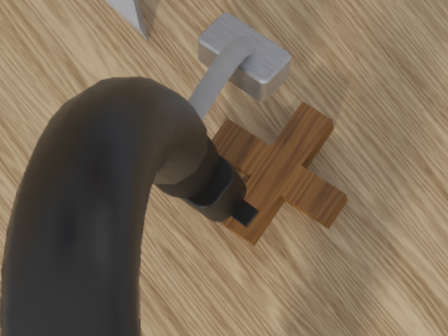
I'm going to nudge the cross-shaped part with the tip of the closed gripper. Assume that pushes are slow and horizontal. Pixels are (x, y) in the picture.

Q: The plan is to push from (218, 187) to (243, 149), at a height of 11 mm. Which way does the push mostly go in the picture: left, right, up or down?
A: up

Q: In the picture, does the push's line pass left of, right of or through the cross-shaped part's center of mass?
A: Left of it

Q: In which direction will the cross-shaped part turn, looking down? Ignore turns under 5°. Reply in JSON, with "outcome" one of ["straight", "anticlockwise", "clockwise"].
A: {"outcome": "clockwise"}
